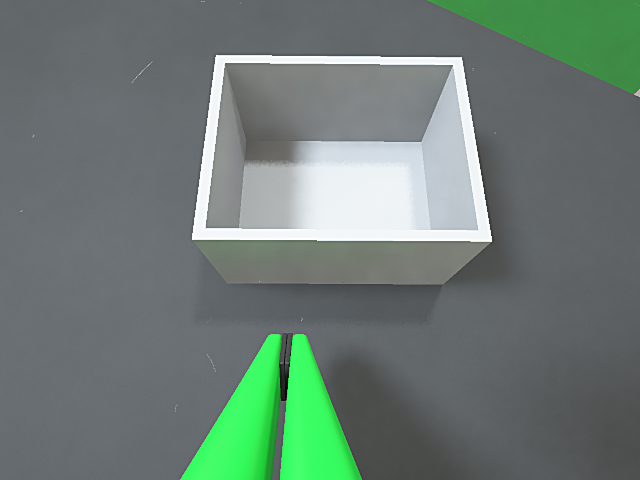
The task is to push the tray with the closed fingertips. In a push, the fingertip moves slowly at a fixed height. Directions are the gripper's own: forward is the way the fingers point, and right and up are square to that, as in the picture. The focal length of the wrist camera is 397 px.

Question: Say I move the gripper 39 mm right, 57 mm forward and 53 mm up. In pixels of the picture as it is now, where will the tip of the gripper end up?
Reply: [386, 161]

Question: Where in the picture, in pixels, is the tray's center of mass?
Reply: [336, 183]

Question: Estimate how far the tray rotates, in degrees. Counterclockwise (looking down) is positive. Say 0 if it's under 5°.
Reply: 27
